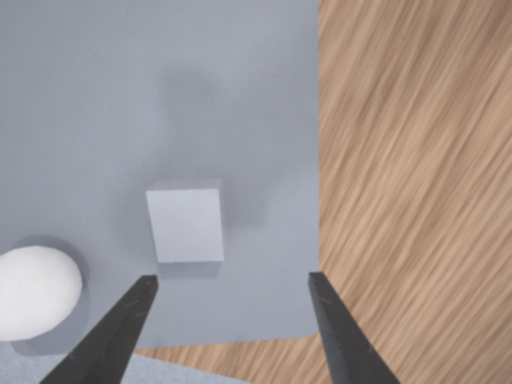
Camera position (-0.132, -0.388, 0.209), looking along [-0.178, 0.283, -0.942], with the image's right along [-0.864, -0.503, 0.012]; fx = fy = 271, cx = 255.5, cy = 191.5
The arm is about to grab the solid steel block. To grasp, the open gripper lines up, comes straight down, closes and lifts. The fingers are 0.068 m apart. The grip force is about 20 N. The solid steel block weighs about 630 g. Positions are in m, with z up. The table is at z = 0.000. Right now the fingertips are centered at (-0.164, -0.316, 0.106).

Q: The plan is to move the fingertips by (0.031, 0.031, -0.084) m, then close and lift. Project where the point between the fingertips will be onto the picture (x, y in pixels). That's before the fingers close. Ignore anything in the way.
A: (184, 220)

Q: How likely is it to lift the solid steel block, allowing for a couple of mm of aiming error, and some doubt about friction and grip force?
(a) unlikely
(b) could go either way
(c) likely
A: c

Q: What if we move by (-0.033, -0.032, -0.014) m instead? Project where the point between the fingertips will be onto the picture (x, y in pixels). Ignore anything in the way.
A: (325, 241)

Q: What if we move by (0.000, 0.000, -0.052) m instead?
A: (238, 226)

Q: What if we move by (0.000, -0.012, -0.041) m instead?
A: (247, 219)

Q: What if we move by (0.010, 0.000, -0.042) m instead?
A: (223, 226)

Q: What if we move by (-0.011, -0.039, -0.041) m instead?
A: (288, 190)

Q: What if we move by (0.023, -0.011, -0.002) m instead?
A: (198, 235)

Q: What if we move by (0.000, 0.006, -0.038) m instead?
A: (233, 245)

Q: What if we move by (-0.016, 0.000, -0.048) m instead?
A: (260, 241)
